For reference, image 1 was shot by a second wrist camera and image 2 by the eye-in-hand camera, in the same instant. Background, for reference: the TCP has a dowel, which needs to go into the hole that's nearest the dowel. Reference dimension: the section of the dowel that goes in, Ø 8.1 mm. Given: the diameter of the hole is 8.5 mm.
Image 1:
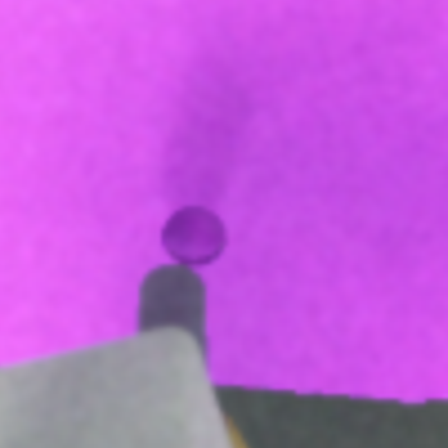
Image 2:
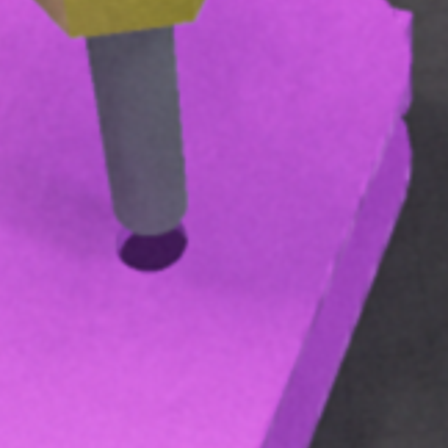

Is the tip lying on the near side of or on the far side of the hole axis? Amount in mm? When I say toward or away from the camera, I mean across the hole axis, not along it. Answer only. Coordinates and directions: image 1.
3 mm to the far side

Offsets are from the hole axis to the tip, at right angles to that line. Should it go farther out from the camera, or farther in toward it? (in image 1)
Farther in toward the camera, 3 mm.

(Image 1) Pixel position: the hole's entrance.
(194, 236)

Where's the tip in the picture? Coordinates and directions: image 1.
(172, 290)

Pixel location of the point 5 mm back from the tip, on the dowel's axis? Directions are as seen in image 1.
(172, 310)

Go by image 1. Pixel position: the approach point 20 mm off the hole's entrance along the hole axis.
(195, 297)

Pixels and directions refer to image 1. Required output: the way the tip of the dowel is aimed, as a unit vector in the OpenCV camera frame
[0.14, -0.36, 0.92]

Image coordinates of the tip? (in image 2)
(150, 205)

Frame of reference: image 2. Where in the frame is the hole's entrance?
(151, 241)

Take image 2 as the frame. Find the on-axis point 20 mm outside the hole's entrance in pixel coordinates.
(123, 135)

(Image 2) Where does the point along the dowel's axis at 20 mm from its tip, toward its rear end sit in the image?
(136, 91)

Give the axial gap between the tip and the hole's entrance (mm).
12

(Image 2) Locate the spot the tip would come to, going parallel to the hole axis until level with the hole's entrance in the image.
(166, 265)

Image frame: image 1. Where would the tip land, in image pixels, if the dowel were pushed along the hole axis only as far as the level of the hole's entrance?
(173, 255)

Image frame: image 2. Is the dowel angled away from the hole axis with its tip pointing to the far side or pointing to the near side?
far side

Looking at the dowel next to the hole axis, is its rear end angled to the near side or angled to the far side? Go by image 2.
near side
